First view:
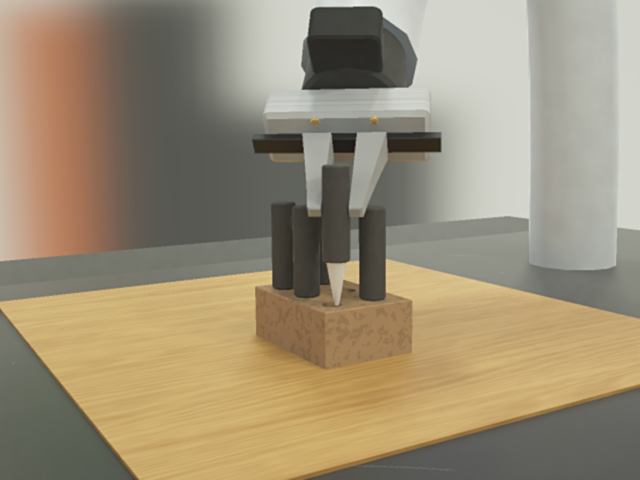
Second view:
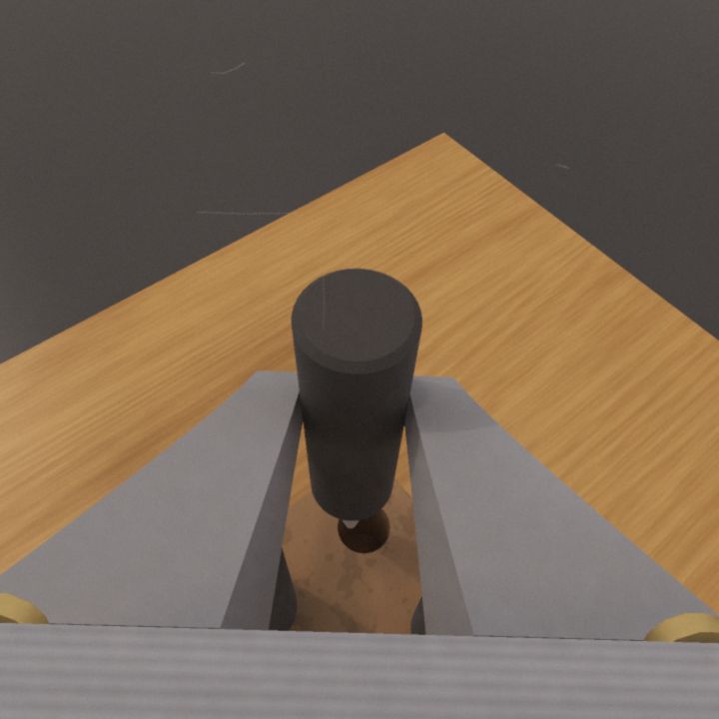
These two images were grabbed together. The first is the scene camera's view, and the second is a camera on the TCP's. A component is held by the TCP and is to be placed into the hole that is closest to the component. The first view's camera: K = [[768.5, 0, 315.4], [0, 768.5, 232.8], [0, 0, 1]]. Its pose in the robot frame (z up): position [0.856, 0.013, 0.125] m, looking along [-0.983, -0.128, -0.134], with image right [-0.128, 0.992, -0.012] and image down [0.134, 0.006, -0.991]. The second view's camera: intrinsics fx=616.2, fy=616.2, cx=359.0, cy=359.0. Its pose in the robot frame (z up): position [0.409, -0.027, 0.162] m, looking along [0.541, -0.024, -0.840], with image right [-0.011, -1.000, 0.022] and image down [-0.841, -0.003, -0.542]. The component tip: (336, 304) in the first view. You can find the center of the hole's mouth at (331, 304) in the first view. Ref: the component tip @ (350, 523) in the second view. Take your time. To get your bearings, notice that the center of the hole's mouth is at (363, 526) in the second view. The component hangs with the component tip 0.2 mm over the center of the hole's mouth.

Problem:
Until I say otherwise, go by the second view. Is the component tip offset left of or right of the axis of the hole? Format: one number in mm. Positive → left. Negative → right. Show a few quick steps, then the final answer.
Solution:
Lower end at (350, 523), hole at (363, 526)
Gap along the axis ≈ 0.2 mm
Pushed straight in, it lands at (350, 523)
Its miss has a component of 13.4 px left
Scale that way ≈ 4.61 px/mm
Offset = 13.4 / 4.61 = 2.9 mm
=> 2.9

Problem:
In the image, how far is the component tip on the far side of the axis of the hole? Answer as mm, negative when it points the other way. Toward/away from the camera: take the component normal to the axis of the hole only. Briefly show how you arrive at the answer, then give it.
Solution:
The second view: lower end at (350, 523), hole at (363, 526)
The first view: lower end at (336, 304), hole at (331, 304)
Let g be the gap along the axis, d the offset away from the second view's camera, and s the offset to the right in the second view
s ≈ -2.9 mm
In the second view it looks 0.4 mm out along the axis: 0.3 g + 0.95 d + 0.03 s = 0.4
In the first view it looks -0.1 mm out along the axis: 0.97 g - 0.22 d + 0.04 s = -0.1
Solving: g = 0.1 mm, d = 0.5 mm
=> 0.5
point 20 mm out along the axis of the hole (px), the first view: (331, 268)
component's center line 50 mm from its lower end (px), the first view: (336, 212)
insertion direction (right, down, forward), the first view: [0.01, 0.99, 0.13]
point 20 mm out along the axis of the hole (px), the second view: (366, 493)
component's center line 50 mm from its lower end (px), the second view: (353, 416)
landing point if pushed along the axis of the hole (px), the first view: (336, 305)
